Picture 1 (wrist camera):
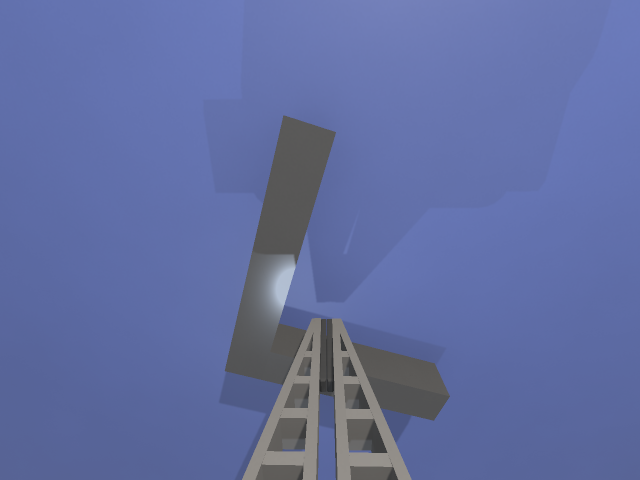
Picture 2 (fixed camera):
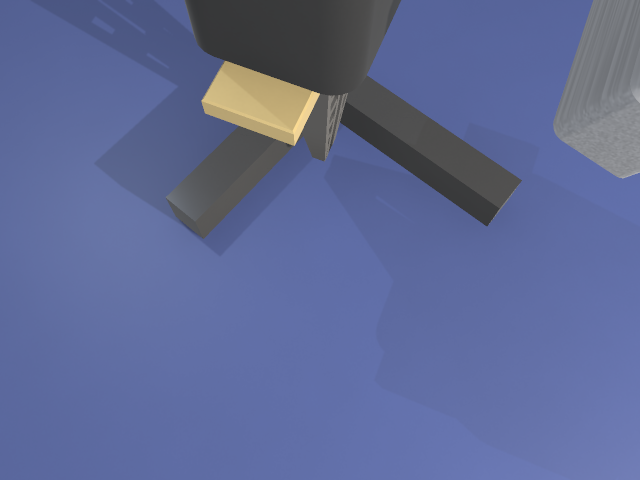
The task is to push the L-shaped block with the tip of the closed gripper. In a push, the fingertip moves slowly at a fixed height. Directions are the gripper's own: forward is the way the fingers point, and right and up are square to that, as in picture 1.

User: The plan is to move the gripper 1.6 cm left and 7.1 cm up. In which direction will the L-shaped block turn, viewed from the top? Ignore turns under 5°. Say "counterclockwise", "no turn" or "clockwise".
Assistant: counterclockwise

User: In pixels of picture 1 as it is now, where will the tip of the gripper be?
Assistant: (274, 131)
